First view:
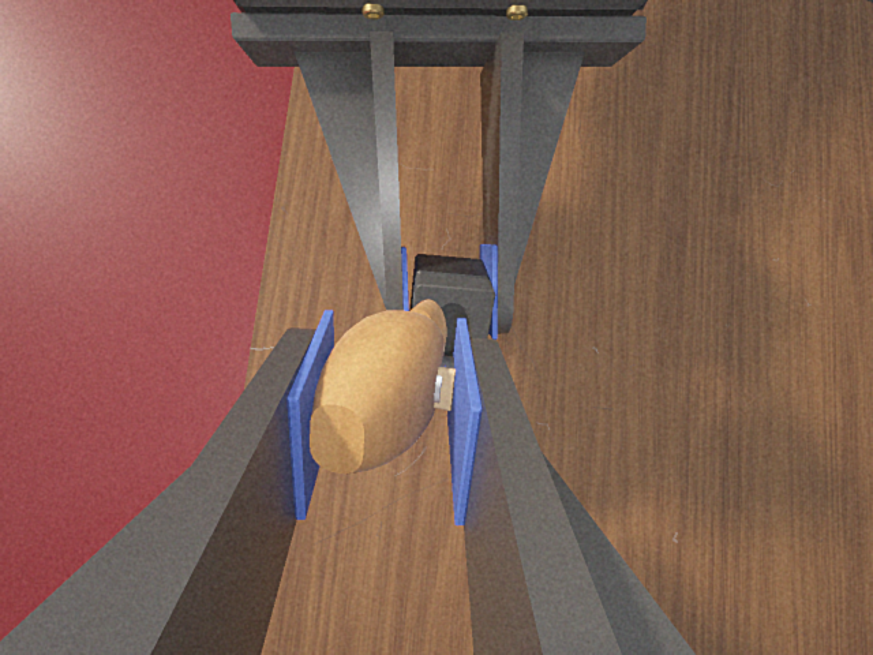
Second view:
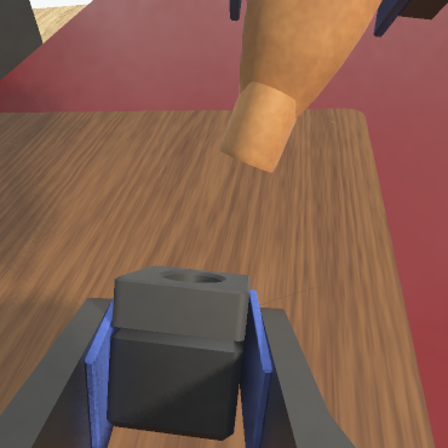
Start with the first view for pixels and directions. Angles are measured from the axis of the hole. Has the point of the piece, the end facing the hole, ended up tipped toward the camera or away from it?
Away from it

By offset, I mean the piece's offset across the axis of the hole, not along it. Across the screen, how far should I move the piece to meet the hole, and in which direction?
5.3 mm to the right

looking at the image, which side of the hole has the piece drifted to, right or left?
left

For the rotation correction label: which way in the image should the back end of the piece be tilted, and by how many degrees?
Right, 14°

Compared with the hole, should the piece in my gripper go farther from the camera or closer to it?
It should go farther from the camera.

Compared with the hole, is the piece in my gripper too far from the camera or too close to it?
It's too close to the camera.

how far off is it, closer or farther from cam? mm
closer, 11.7 mm
